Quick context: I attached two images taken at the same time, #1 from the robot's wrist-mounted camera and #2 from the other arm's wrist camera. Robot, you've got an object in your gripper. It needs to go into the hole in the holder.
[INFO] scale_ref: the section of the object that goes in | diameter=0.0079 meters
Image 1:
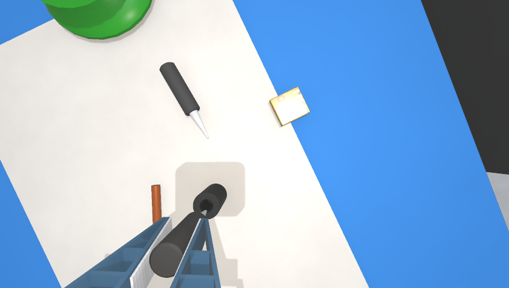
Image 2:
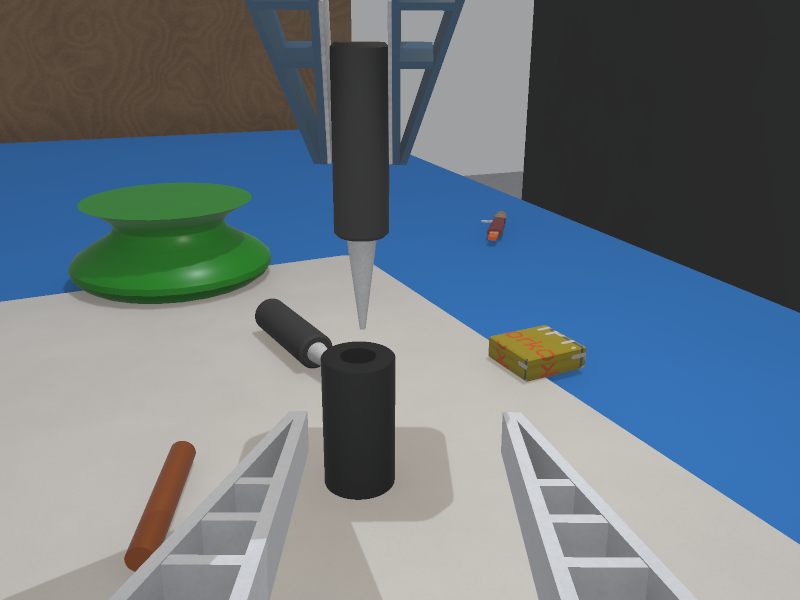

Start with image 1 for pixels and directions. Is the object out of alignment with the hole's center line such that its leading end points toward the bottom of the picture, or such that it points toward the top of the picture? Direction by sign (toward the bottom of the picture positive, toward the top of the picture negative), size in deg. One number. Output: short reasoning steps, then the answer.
Leading end at (205, 210)
50 mm back along its center line: (183, 239)
If it were straight, that would be at (183, 239)
The difference has a component of 0.5 px toward the top of the picture
At about 2.04 px/mm, that's 0.5 / 2.04 = 0.2 mm
Its back end leans asin(0.2 / 50) = 0° that way
Answer: 0
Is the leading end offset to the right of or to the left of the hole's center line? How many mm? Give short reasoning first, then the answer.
Leading end at (205, 210), hole at (206, 205)
Gap along the axis ≈ 8.5 mm
Pushed straight in, it lands at (208, 207)
Its miss has a component of 1.9 px to the right
Scale that way ≈ 1.35 px/mm
Offset = 1.9 / 1.35 = 1.4 mm
Answer: 1.4 mm right
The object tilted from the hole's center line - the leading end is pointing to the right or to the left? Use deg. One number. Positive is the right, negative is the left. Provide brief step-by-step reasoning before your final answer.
Leading end at (205, 210)
50 mm back along its center line: (183, 239)
If it were straight, that would be at (183, 239)
The difference has a component of 0.0 px to the left
At about 2.04 px/mm, that's 0.0 / 2.04 = 0.0 mm
Its back end leans asin(0.0 / 50) = 0° that way
Answer: 0
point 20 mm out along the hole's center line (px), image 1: (199, 213)
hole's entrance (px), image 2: (358, 355)
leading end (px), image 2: (362, 328)
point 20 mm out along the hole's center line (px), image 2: (357, 286)
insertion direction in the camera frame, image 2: [-0.01, 0.94, 0.35]
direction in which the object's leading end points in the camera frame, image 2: [-0.01, 0.94, 0.34]
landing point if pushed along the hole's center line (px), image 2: (363, 357)
